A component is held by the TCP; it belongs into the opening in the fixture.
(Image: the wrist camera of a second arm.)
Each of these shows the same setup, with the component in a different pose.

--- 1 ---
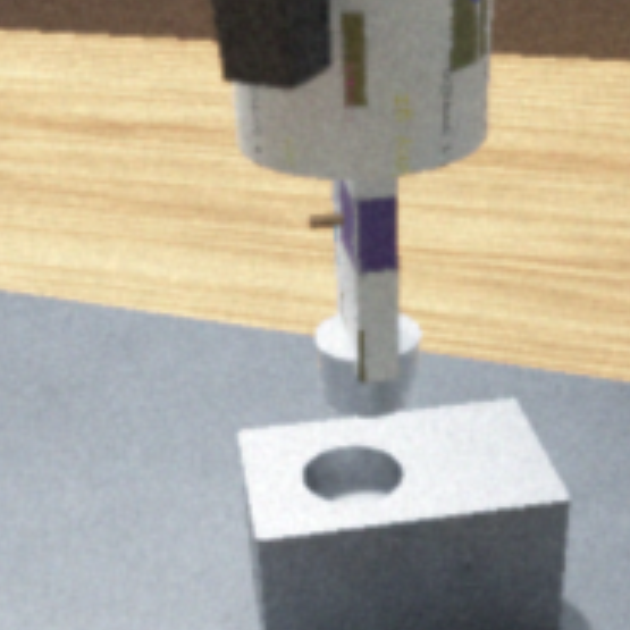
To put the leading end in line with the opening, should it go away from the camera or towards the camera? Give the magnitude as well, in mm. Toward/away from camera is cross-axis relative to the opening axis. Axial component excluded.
10.8 mm away
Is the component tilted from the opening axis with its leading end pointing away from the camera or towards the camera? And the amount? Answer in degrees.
0 degrees
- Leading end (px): [369, 392]
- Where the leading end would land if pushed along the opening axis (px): [372, 508]

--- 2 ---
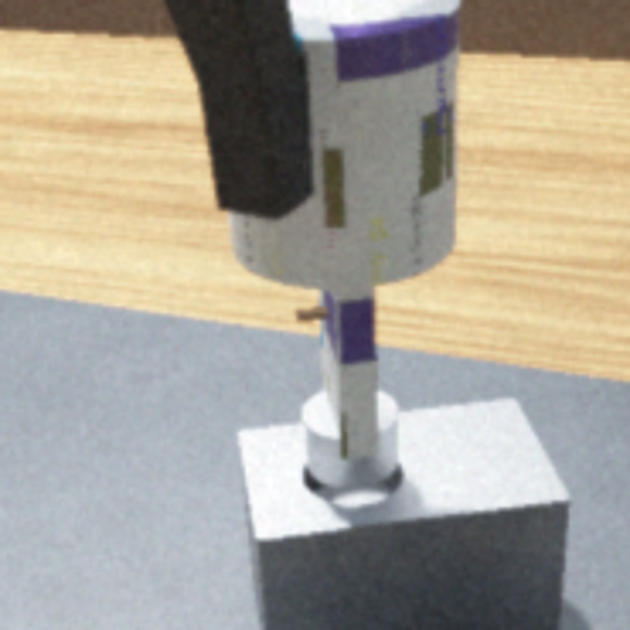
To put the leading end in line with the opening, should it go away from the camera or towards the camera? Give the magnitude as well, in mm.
0.3 mm away
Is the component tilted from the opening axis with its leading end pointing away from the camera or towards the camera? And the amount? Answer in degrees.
0 degrees
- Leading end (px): [352, 462]
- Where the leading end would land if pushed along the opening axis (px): [352, 474]
